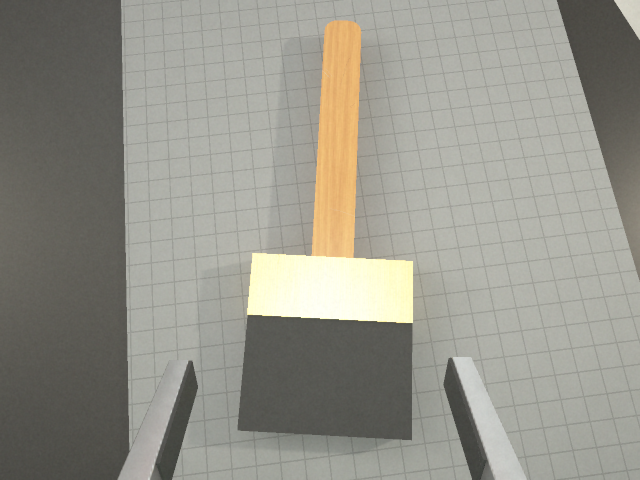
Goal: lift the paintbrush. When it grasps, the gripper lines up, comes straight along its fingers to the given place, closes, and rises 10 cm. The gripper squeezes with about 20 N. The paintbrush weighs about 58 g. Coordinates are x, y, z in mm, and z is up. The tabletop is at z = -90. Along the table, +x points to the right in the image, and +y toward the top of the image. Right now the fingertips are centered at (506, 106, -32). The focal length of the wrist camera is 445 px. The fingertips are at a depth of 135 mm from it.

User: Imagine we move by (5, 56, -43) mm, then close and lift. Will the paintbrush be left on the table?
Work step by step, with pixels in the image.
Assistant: Open fingertips: (242, 232) and (420, 230)
Their height above the table: 16 mm
Way in: clear.
The fingers overlap it by 1 mm from their tips.
They meet a corner or a slope.
That's too steep for friction to hold.
Answer: Yes.

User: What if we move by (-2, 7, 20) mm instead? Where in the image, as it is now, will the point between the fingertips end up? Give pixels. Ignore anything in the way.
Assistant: (314, 349)

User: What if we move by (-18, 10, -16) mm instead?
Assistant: (268, 339)

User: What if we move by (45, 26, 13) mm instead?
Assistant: (475, 279)

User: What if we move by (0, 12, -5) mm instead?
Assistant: (320, 333)
